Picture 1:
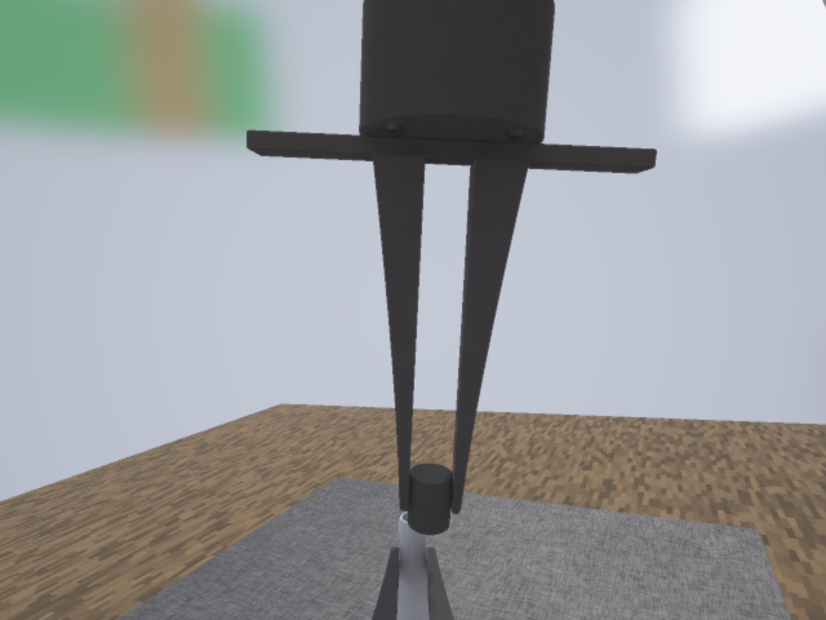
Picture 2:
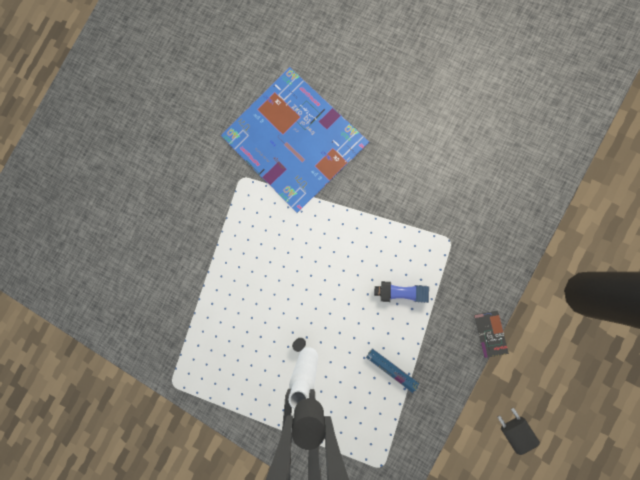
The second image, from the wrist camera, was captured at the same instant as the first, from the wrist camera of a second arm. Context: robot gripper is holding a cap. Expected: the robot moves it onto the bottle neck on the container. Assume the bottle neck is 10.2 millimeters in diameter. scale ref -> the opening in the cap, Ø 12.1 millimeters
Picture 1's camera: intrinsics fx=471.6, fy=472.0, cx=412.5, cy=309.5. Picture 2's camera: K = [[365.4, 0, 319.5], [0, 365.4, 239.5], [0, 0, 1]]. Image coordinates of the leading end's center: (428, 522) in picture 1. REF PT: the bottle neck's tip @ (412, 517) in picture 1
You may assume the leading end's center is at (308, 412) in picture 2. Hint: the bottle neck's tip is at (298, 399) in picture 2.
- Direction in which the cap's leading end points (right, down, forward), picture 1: [-0.05, 0.99, 0.14]
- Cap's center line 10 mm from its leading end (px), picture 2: (308, 422)
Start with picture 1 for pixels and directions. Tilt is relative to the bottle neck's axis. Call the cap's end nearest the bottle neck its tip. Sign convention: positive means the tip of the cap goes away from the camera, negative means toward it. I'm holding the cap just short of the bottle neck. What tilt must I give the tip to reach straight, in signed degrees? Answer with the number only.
-5.5
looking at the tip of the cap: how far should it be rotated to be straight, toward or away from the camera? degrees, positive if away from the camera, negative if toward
-5.5°
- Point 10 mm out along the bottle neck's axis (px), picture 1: (412, 491)
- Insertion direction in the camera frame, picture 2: [0.03, 0.08, 1.00]
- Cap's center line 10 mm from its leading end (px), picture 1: (429, 497)
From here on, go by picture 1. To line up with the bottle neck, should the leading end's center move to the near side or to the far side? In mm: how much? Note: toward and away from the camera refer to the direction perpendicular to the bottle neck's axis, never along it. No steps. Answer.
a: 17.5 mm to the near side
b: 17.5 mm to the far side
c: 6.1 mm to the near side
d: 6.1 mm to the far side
d
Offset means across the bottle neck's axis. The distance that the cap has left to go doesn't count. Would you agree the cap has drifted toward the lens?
Yes
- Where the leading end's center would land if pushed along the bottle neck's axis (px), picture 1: (428, 525)
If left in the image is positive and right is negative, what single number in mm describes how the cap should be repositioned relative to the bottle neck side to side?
+5.8 mm
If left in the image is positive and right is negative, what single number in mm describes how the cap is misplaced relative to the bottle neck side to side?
-5.8 mm
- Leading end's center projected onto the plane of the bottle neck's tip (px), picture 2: (309, 412)
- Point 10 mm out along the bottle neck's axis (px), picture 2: (296, 406)
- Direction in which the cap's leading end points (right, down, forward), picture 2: [-0.02, -0.02, 1.00]
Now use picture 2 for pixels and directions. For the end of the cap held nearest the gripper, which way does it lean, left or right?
right
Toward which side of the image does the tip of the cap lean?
Left
